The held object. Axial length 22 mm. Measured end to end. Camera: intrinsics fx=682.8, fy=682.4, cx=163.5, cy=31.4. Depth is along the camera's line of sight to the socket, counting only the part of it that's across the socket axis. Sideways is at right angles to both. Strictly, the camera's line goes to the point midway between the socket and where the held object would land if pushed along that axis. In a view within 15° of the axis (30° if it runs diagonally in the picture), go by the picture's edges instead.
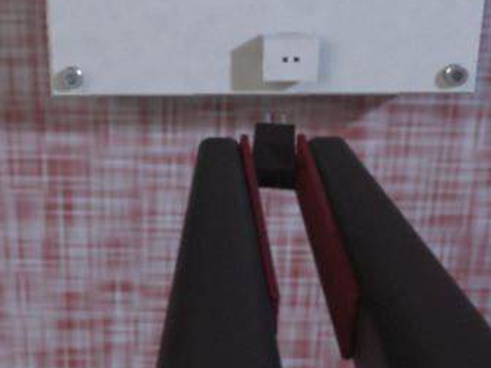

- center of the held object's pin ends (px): (275, 116)
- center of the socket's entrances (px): (290, 60)
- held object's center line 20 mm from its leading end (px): (272, 170)
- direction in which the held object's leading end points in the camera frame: [0.18, -0.26, 0.95]
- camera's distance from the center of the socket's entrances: 16.0 cm
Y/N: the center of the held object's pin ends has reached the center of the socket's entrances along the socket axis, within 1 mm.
no
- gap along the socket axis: 43.9 mm
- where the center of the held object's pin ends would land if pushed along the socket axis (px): (247, 42)
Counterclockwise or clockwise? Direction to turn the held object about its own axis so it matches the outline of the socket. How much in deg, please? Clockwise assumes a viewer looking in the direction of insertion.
0.0 degrees
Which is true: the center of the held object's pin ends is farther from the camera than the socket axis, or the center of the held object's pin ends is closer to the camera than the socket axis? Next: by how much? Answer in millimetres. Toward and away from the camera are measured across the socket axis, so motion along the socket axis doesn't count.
closer, 8.4 mm
